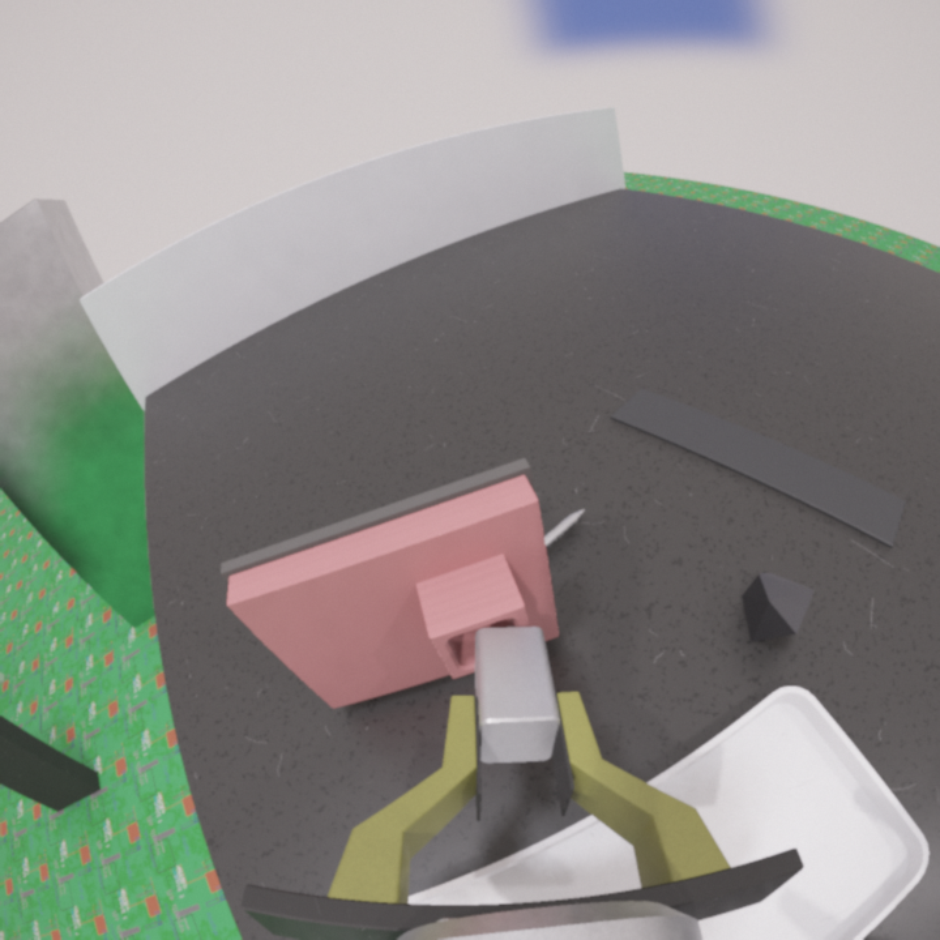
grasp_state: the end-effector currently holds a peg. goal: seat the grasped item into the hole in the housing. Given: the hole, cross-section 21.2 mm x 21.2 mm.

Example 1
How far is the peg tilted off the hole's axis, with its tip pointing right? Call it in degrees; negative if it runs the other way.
+9.7
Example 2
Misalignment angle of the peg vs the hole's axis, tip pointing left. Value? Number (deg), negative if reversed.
-9.7
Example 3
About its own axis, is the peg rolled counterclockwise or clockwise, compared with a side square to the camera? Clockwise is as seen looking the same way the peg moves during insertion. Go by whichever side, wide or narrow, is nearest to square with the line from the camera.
clockwise
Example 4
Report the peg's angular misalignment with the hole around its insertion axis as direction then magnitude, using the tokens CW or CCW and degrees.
CW 15.0
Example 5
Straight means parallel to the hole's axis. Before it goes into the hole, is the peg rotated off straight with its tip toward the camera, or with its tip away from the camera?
It's rotated with its tip away from the camera.
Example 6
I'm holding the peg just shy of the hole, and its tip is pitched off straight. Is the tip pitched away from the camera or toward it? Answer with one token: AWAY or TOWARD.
AWAY
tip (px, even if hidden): [507, 650]
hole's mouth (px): [486, 645]
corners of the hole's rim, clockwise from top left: [446, 640], [513, 617], [522, 649], [461, 670]
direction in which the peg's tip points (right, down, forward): [-0.01, -0.44, 0.90]
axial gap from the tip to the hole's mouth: 4 mm
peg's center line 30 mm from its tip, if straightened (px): [539, 735]
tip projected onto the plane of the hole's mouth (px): [503, 639]
